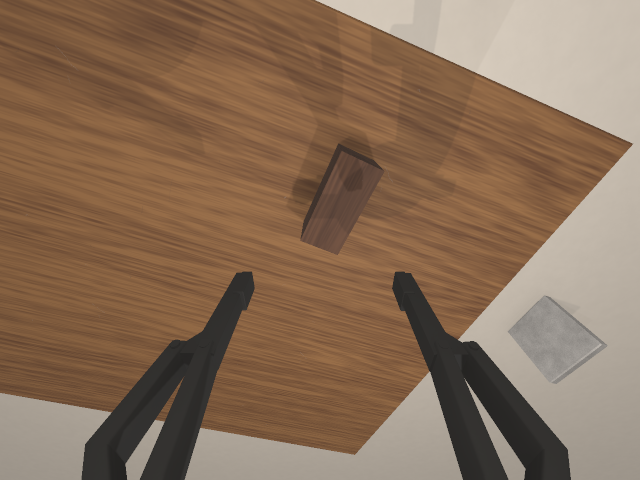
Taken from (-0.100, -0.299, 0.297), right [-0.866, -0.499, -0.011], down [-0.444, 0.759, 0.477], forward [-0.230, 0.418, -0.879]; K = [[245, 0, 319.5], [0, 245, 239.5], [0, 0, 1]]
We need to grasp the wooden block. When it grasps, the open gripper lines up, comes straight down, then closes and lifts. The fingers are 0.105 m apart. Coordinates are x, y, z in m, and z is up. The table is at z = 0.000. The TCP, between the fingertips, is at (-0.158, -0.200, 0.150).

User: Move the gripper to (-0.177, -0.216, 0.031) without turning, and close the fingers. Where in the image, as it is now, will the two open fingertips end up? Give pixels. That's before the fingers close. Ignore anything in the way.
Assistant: (299, 214) and (389, 214)

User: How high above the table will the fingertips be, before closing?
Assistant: 0.031 m

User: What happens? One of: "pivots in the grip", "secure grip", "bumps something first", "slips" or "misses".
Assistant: secure grip

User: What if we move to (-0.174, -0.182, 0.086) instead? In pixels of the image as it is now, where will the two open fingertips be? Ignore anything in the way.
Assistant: (276, 260) and (378, 260)

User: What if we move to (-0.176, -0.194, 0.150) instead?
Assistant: (271, 294) and (406, 294)

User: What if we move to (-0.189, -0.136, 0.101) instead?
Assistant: (268, 305) and (366, 305)

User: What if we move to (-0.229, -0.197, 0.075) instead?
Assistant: (329, 265) and (426, 265)

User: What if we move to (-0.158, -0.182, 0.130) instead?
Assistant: (250, 280) and (374, 281)

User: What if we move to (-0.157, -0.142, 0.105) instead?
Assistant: (241, 292) and (345, 292)

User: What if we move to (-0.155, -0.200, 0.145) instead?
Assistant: (250, 274) and (387, 274)

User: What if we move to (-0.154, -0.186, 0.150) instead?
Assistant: (240, 291) and (376, 291)
